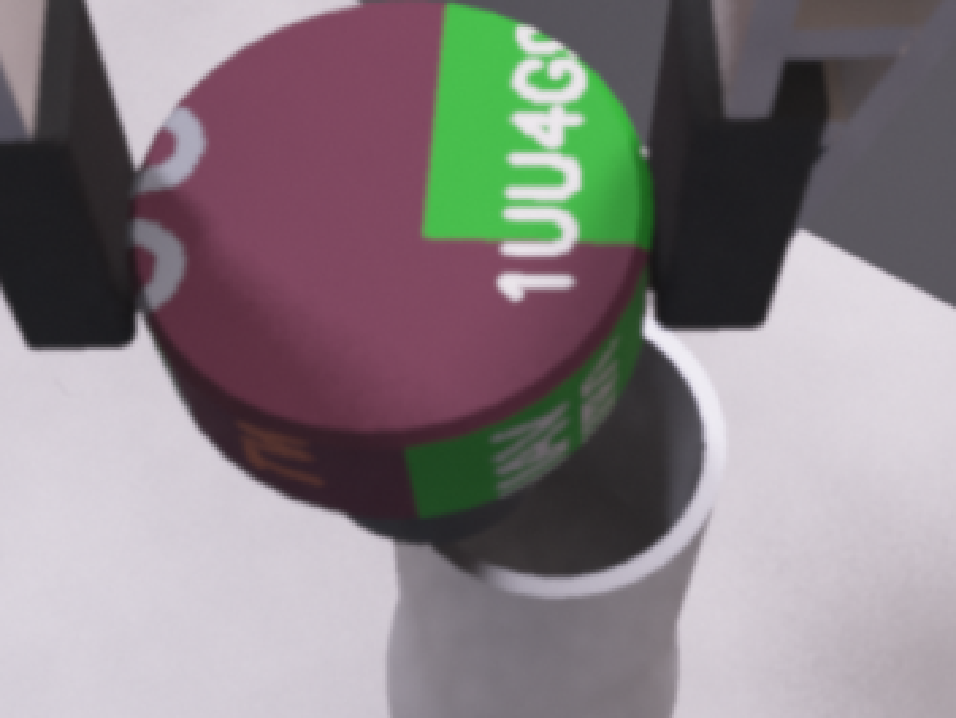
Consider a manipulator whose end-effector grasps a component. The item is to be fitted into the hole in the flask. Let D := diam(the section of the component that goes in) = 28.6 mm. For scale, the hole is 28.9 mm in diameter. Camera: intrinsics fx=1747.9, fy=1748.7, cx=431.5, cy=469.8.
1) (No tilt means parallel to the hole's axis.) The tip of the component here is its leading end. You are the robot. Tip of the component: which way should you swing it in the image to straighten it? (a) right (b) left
b

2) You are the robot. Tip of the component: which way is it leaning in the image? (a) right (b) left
a

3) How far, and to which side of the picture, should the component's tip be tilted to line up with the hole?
3.7° to the left

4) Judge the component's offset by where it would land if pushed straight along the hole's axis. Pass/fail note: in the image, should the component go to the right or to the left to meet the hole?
To the right

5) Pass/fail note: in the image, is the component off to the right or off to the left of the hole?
Off to the left
